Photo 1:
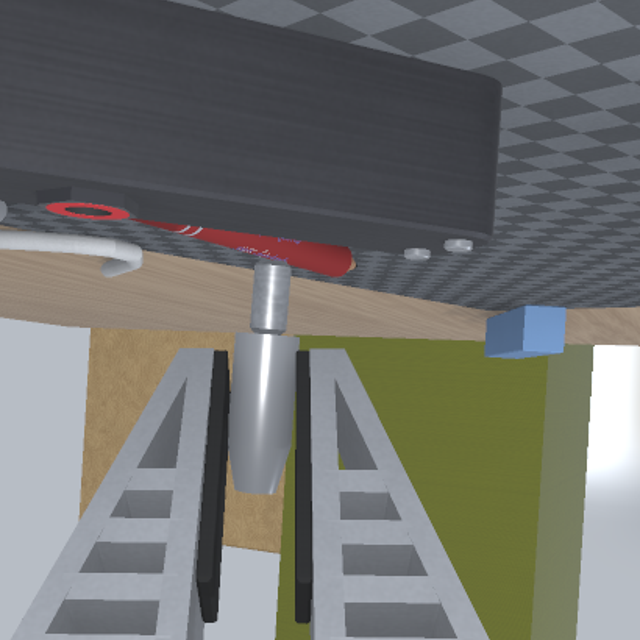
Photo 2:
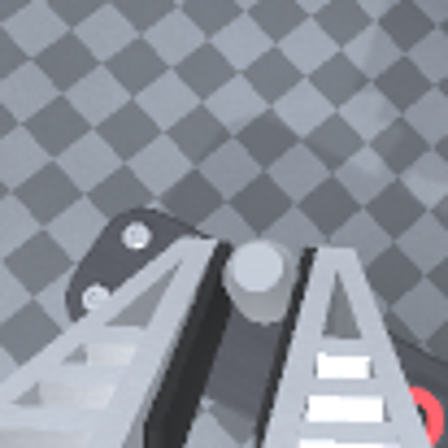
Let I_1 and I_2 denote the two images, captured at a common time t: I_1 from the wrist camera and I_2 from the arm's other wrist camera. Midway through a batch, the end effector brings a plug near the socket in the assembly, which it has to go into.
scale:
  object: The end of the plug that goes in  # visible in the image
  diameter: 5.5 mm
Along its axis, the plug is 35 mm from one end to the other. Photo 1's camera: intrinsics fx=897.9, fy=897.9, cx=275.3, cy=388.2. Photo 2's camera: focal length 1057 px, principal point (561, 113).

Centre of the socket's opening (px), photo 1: (88, 211)
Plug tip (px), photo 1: (273, 261)
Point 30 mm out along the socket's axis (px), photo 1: (74, 441)
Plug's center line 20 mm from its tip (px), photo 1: (262, 394)
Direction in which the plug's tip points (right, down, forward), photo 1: [0.08, -1.00, -0.05]
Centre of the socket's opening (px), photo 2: (410, 421)
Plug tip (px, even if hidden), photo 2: (270, 299)
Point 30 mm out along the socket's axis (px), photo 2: (421, 430)
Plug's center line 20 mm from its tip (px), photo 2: (263, 282)
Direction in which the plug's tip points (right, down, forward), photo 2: [-0.21, 0.29, 0.94]
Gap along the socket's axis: 2.5 mm
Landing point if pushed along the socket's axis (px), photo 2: (271, 300)
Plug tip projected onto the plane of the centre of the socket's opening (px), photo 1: (274, 244)
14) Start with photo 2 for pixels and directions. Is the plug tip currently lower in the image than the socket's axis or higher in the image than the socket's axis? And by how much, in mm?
19.1 mm higher
